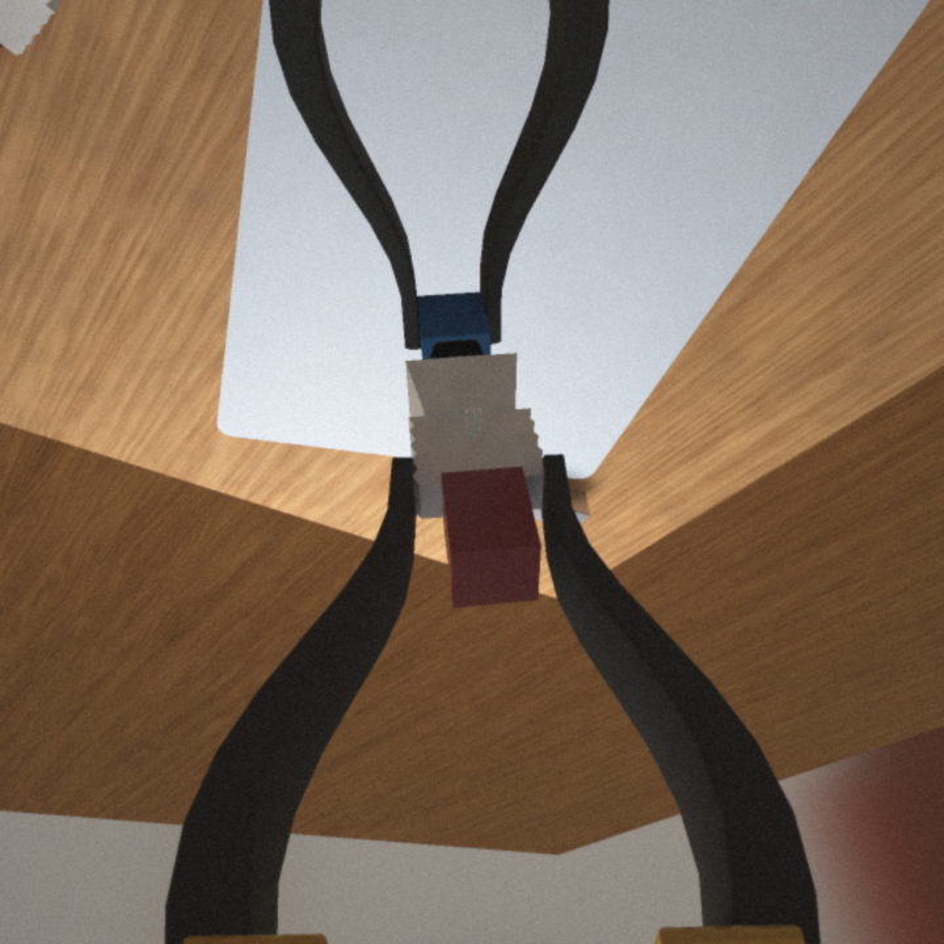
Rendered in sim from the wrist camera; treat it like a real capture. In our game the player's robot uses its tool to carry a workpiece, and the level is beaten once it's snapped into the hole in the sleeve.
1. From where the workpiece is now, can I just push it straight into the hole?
Yes. It's lined up and straight, so slide it straight in.
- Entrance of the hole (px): (456, 351)
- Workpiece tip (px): (458, 364)
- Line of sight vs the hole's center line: 32.0 degrees
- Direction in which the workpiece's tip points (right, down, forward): [-0.11, -0.64, 0.76]
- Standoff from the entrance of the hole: 6.5 mm
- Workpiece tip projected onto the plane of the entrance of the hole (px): (456, 351)
